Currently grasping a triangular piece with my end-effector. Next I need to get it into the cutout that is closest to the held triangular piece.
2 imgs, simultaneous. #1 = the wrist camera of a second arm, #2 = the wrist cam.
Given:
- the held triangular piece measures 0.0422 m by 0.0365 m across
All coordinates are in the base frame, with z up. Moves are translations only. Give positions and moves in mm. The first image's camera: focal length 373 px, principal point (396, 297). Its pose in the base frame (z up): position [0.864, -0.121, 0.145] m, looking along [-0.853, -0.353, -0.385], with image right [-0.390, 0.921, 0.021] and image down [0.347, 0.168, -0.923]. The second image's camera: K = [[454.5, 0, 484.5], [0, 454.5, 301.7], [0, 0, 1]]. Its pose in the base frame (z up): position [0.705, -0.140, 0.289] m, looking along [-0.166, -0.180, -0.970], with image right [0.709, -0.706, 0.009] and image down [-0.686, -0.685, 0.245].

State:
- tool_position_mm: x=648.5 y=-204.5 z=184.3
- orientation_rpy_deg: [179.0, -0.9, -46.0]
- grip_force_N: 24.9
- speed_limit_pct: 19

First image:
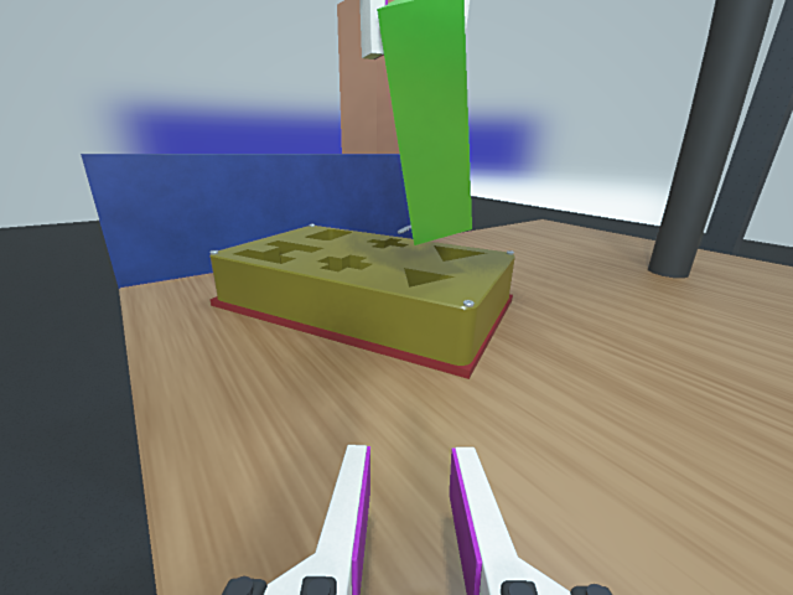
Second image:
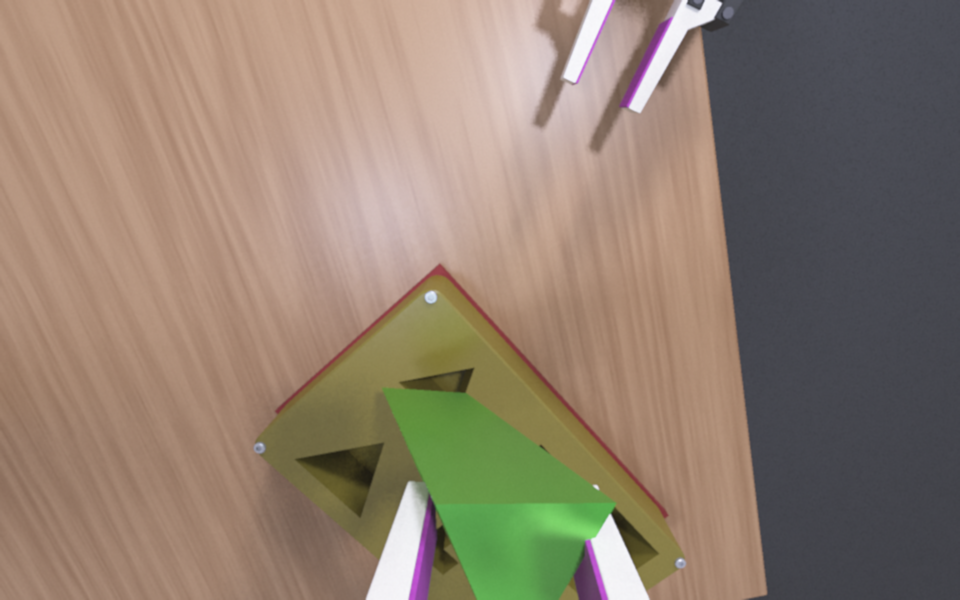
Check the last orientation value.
[179.0, -0.9, -46.0]

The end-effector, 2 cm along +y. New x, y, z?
x=648.5 y=-184.5 z=184.3
